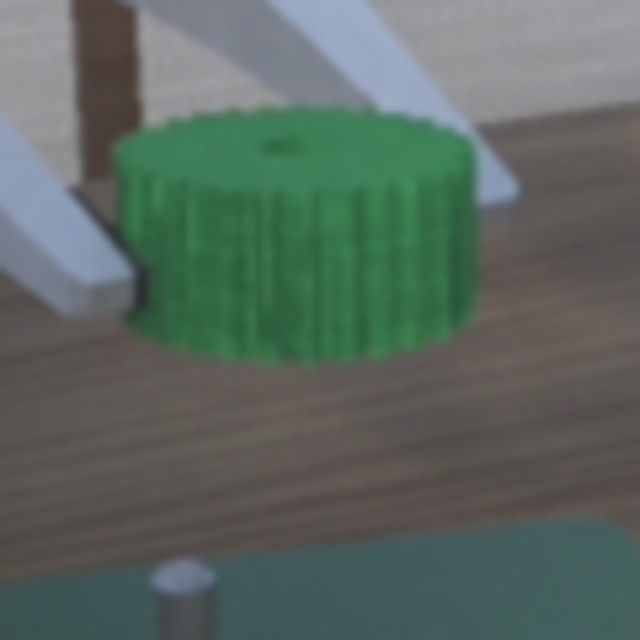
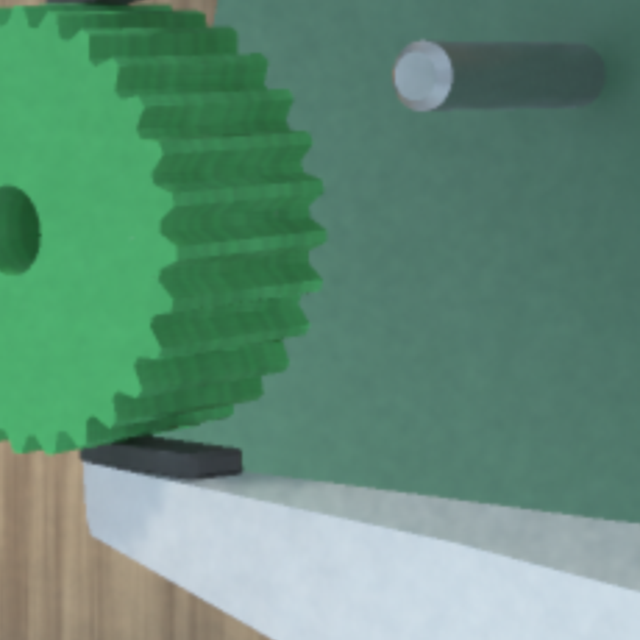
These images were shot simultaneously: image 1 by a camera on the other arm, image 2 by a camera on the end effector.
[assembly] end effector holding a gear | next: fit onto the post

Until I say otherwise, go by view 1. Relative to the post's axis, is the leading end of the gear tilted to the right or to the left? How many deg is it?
1° left

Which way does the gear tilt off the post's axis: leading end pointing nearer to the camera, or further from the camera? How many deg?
1° nearer

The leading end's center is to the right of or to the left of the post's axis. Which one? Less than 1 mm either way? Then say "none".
right

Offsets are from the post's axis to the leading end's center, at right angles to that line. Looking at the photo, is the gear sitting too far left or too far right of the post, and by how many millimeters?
Too far right, 13.6 mm
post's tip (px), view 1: (182,569)
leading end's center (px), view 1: (297,305)
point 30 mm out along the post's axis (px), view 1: (170,310)
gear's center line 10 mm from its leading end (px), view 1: (296,215)
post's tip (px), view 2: (415,76)
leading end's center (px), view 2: (156,215)
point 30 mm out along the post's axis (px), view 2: (201,77)
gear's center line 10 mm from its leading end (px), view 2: (75,223)
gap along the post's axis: 30.0 mm
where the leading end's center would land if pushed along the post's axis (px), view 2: (368,201)
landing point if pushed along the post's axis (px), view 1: (306,564)

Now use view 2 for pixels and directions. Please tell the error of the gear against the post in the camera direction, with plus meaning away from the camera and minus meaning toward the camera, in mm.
+6.0 mm

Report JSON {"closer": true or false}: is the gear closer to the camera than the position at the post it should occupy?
{"closer": false}
